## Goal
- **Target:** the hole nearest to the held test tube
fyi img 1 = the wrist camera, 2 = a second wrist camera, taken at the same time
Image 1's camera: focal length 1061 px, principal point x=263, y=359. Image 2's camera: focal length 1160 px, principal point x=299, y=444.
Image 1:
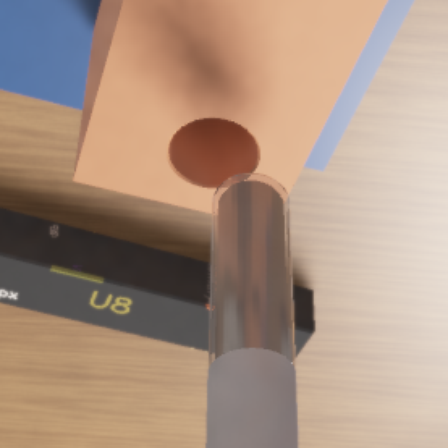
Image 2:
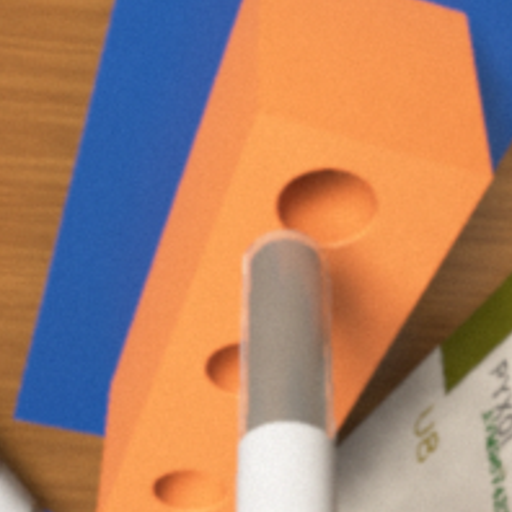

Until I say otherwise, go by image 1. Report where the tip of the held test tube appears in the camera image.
x=250, y=198

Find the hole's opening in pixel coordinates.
x=213, y=154

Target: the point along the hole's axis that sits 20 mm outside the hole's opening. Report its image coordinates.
x=211, y=244

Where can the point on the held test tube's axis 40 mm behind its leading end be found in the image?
x=252, y=407

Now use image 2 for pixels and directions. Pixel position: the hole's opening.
x=326, y=209

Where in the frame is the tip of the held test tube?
x=285, y=258

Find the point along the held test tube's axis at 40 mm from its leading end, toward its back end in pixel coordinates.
x=287, y=488

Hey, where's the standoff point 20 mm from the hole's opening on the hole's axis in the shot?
x=330, y=307

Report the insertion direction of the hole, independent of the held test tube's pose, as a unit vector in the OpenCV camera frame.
[-0.01, -0.80, 0.60]

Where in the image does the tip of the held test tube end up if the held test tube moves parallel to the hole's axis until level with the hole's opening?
x=285, y=209

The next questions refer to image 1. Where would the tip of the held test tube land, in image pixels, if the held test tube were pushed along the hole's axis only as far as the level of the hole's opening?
x=250, y=153

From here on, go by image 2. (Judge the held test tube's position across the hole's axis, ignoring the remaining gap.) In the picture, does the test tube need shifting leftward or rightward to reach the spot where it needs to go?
It needs shifting rightward.

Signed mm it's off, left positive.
6.1 mm
